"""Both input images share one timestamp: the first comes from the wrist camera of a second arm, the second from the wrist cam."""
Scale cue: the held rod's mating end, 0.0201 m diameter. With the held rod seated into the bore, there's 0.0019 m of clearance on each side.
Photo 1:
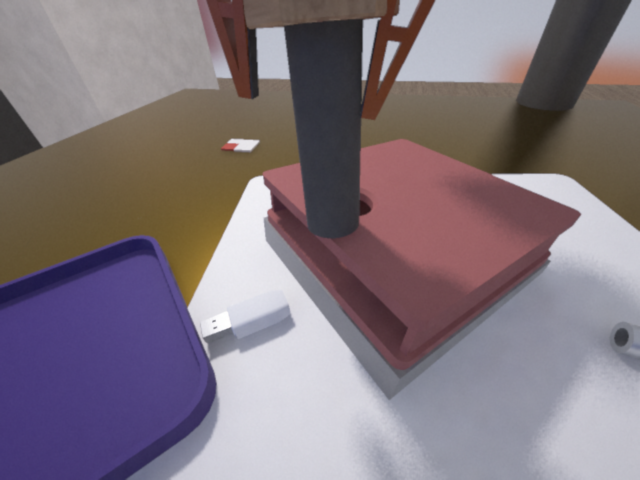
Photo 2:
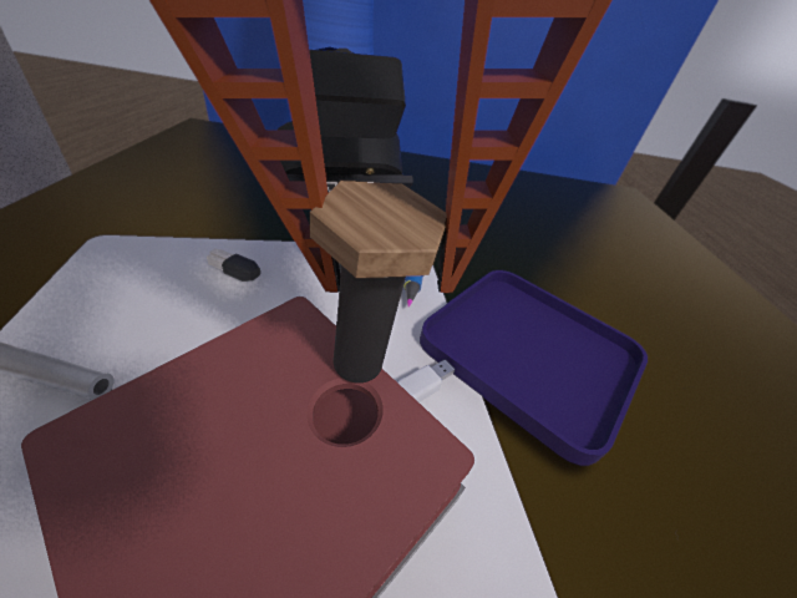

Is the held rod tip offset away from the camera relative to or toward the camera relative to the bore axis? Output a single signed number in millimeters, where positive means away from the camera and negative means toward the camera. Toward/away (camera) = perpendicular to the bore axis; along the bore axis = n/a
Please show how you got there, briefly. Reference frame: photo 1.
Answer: Photo 1: tip at [333, 222], bore at [346, 199]
Photo 2: tip at [358, 361], bore at [345, 409]
Let g be the gap along the axis, d the offset away from photo 1's camera, and s the offset to the right in photo 1
s ≈ -4.8 mm
In photo 1 it looks -9.4 mm out along the axis: 0.86 g + 0.51 d + 0.01 s = -9.4
In photo 2 it looks 18.1 mm out along the axis: 0.48 g - 0.88 d + 0.06 s = 18.1
Solving: g = 1.1 mm, d = -20.3 mm
Answer: -20.3

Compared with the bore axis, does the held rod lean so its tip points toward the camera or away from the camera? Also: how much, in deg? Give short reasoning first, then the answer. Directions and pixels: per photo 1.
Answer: If it were straight, the held rod would be seen about 54° from end-on
It's seen about 56° from end-on
Its rear end leans 56 - 54 = 2° away from the camera, so its tip points toward the camera
Answer: Toward, 2 degrees

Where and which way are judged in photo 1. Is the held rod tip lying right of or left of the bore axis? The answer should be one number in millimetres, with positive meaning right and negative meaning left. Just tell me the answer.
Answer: -4.8

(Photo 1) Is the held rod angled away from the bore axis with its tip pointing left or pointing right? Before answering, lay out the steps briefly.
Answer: Tip at [333, 222]
50 mm back along its center line: [325, 72]
If it were straight, that would be at [343, 72]
The difference has a component of 18.3 px left
At about 3.65 px/mm, that's 18.3 / 3.65 = 5.0 mm
Its rear end leans asin(5.0 / 50) = 6° that way, so its tip points right
Answer: Right

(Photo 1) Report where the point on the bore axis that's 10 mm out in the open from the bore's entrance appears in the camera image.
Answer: [348, 179]

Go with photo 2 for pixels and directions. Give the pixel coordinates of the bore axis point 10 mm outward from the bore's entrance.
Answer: [344, 395]

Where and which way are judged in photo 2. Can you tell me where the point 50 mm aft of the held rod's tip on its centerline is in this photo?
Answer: [374, 267]

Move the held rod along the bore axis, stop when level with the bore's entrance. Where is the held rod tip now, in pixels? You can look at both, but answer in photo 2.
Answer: [358, 363]

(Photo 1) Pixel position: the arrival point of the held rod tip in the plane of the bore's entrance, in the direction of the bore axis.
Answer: [332, 225]
